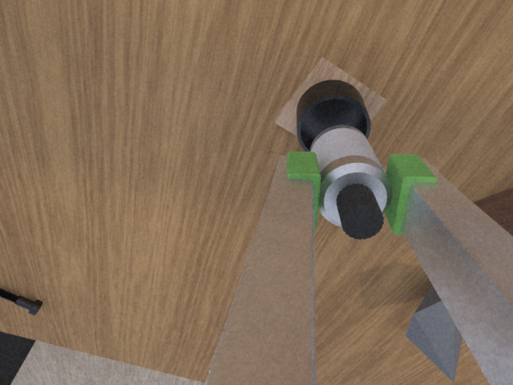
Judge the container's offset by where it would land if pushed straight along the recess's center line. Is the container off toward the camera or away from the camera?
away from the camera
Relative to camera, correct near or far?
Near
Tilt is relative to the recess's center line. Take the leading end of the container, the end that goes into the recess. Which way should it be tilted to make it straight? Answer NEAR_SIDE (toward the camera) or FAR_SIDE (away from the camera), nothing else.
NEAR_SIDE
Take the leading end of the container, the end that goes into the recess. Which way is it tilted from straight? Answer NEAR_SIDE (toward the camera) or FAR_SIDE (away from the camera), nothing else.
FAR_SIDE
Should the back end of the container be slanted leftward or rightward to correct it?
It should be slanted leftward.
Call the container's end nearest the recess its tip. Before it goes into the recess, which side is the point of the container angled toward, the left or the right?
It's angled toward the left.
